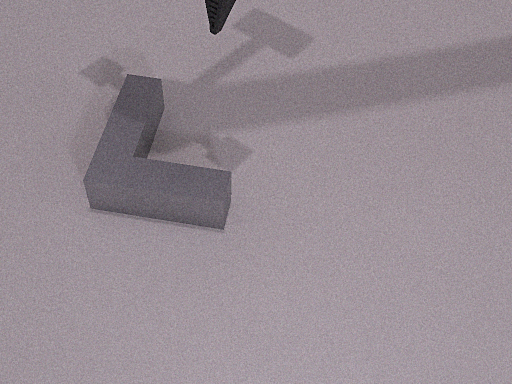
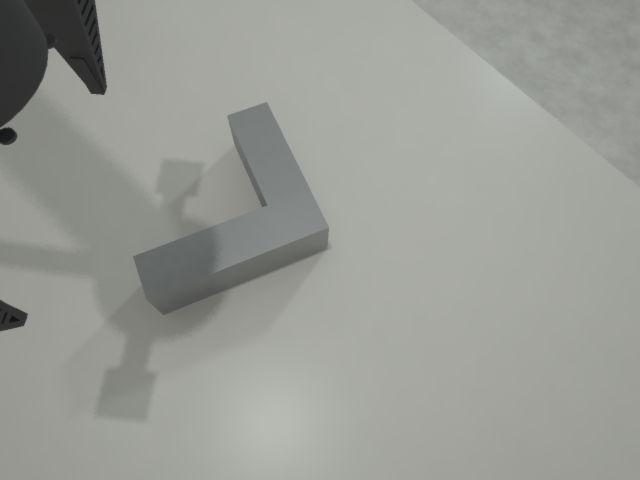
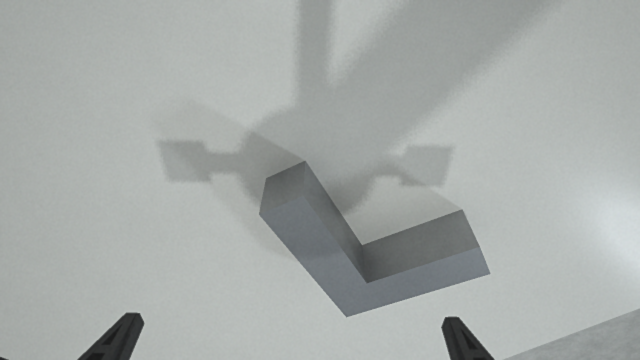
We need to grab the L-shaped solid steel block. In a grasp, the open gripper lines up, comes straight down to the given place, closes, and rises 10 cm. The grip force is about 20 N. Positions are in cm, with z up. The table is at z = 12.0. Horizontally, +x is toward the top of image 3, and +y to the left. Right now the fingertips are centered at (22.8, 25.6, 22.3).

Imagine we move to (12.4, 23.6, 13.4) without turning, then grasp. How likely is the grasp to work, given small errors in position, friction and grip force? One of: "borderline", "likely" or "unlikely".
unlikely

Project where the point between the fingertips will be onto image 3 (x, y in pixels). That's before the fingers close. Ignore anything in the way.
(335, 290)
